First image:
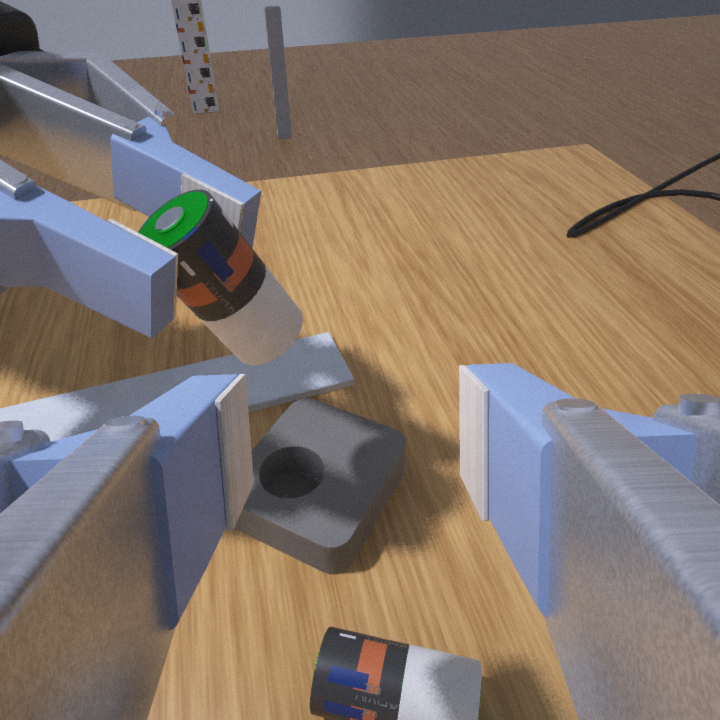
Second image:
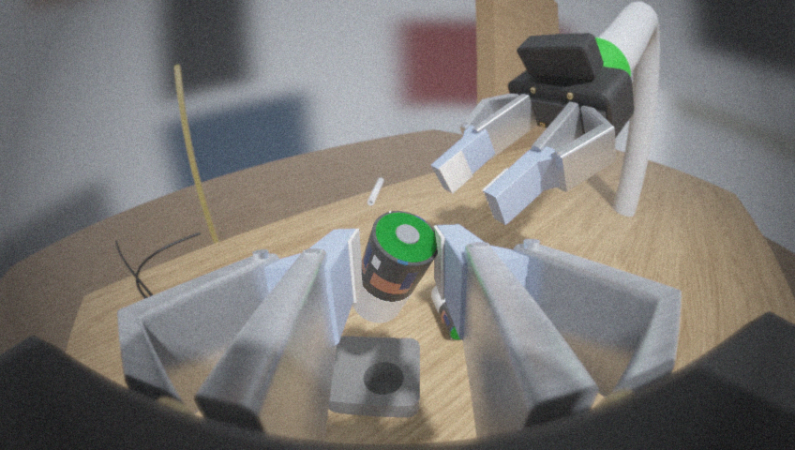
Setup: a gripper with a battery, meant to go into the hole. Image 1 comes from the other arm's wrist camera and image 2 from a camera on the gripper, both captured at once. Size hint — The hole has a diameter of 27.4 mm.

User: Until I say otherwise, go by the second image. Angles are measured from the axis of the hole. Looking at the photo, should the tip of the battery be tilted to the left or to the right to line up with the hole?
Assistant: To the right.
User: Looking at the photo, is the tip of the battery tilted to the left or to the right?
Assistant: To the left.
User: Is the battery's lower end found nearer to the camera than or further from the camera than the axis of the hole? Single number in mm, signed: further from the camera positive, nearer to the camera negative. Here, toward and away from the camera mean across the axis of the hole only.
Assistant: -0.3
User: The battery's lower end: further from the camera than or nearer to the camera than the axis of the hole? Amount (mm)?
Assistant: Nearer, 0.3 mm
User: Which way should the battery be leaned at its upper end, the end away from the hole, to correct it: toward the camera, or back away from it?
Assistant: Back away from it
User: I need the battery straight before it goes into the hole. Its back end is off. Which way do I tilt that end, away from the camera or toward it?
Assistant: Away from the camera.
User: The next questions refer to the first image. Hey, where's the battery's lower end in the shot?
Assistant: [269, 333]
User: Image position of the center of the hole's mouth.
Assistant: [291, 471]
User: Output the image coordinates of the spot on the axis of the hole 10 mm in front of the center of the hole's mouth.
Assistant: [289, 455]
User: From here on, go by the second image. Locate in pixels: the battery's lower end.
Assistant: [376, 299]
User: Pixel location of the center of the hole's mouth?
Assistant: [383, 377]
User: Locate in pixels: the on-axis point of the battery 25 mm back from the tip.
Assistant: [389, 272]
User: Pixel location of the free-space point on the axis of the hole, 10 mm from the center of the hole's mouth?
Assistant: [382, 369]
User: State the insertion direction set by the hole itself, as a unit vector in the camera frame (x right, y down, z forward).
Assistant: [0.04, 0.88, 0.47]
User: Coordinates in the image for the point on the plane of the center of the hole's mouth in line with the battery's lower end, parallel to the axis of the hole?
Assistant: [386, 377]
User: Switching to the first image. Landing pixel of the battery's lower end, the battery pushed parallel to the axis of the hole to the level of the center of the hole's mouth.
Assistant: [289, 474]
